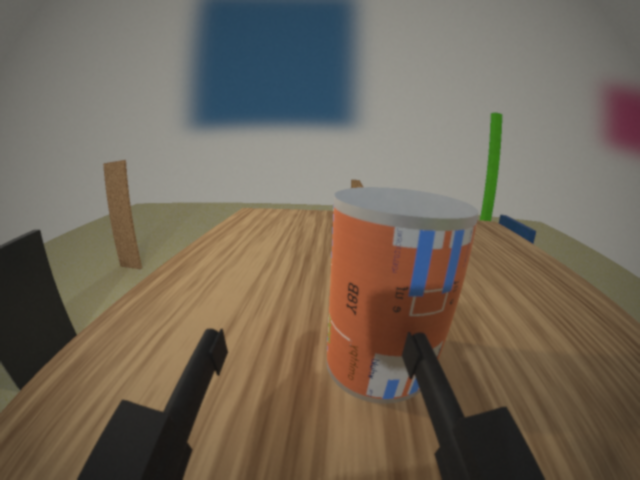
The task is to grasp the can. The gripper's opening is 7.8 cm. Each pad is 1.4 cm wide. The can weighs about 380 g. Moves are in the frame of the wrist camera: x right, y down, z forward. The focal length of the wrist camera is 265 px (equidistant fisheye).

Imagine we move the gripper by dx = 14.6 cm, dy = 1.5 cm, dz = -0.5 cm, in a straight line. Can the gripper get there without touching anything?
Yes.

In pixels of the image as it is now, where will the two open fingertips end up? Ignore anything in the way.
(522, 353) and (593, 330)

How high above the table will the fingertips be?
4.6 cm

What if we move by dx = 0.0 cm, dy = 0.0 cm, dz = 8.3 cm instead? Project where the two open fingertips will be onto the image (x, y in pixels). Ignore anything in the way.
(264, 299) and (370, 301)

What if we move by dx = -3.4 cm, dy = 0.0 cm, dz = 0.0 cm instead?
(162, 332) and (326, 347)

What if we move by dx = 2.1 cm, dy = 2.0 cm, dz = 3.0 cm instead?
(283, 357) and (420, 354)

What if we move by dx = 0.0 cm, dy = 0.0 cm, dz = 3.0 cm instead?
(244, 321) and (387, 323)

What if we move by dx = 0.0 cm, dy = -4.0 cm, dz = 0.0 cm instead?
(221, 249) and (408, 253)

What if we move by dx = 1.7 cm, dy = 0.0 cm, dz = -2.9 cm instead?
(246, 375) and (470, 366)

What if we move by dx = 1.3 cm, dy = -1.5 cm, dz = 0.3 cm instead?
(253, 307) and (431, 307)

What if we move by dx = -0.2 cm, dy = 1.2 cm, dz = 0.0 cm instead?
(224, 363) and (397, 367)
